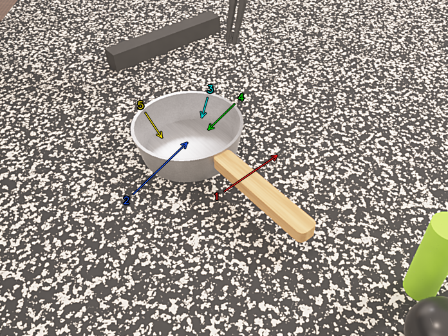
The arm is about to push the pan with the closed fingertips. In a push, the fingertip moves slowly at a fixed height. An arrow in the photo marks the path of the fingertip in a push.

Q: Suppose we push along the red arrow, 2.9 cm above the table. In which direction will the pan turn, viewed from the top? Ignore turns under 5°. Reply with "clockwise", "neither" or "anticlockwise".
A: anticlockwise
